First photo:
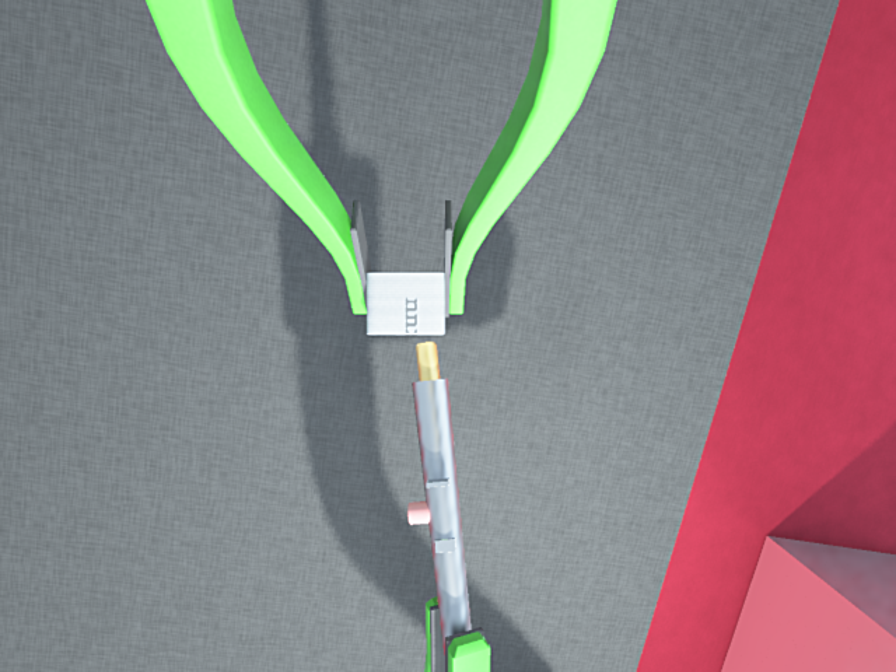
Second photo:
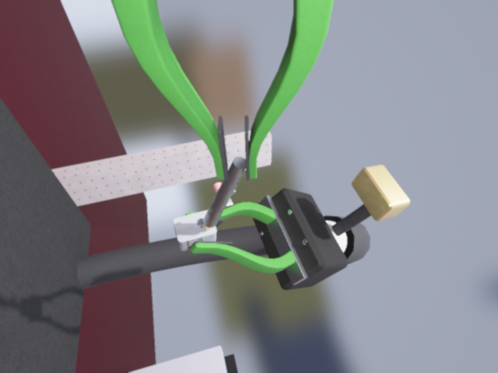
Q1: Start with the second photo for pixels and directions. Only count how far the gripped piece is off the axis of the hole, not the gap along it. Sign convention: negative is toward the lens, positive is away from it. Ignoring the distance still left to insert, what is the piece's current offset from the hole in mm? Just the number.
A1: -6
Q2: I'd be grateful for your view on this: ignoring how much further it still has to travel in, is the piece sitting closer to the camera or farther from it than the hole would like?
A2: closer
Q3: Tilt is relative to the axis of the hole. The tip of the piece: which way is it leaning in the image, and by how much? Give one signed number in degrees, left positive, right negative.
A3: 12°
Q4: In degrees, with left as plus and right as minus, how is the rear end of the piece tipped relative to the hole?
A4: -12°
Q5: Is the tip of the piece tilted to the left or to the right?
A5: The tip is tilted to the left.
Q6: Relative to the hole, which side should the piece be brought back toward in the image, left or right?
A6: Left
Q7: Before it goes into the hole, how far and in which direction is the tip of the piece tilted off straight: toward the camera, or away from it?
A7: 3° away from the camera
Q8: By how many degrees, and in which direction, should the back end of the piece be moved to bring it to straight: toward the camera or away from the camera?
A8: 3°, away from the camera
